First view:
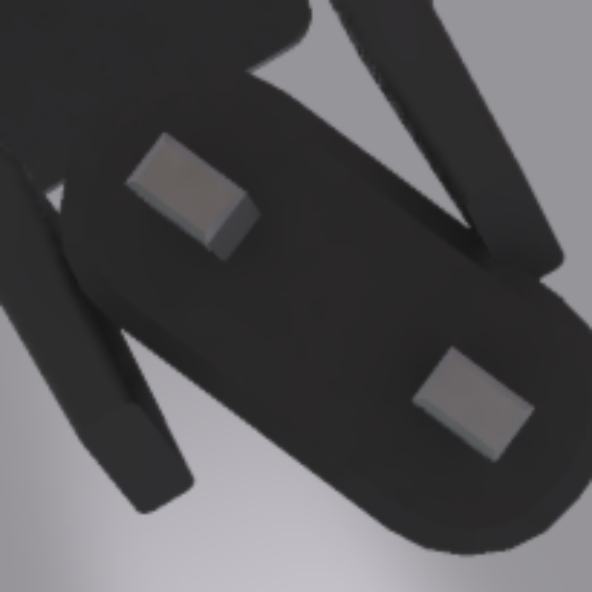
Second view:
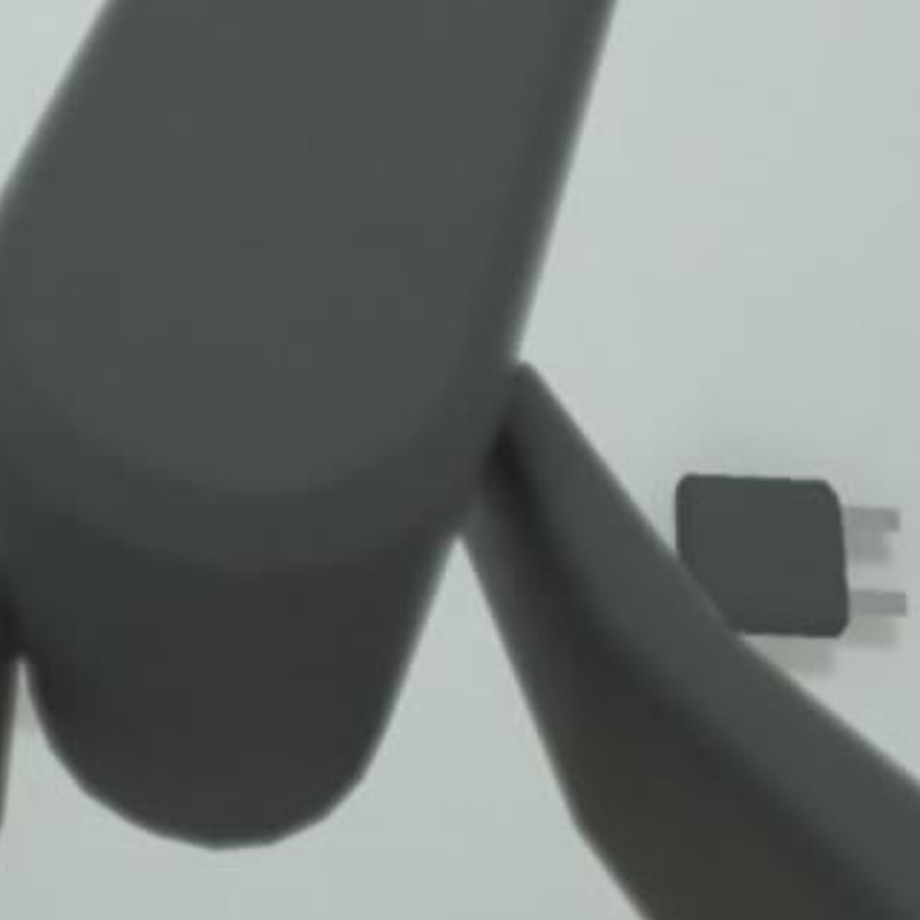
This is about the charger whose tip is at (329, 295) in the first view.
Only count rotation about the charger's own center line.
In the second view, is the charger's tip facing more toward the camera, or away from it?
away

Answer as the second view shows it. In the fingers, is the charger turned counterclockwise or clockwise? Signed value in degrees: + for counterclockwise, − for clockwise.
-22
